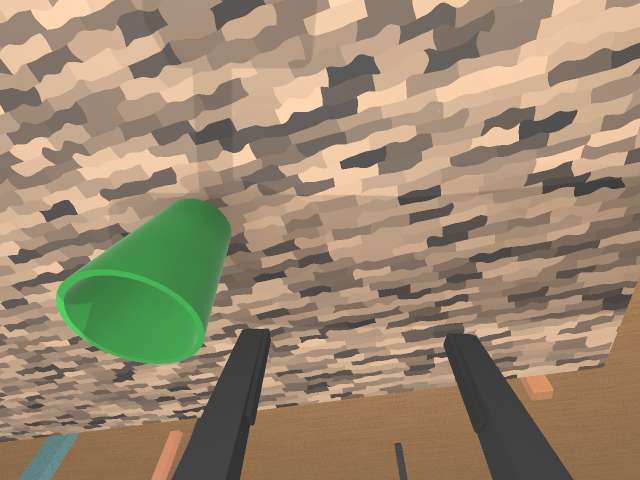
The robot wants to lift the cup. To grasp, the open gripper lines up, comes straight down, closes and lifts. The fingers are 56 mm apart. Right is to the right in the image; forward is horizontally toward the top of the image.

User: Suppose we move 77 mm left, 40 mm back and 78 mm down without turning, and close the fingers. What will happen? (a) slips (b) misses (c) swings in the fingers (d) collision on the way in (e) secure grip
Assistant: e

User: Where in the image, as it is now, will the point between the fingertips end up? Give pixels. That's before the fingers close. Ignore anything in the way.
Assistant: (219, 268)

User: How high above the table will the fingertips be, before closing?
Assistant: 46 mm

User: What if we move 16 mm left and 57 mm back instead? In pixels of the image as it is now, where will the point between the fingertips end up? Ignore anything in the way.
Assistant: (310, 419)

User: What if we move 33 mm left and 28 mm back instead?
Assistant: (264, 380)

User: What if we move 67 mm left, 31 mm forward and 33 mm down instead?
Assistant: (169, 199)

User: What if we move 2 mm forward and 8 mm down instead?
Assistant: (355, 312)

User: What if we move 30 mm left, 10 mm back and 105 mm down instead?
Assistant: (296, 206)

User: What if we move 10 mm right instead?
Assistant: (386, 336)

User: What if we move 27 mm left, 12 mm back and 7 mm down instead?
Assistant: (278, 340)

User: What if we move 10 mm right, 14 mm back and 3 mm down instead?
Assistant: (383, 354)
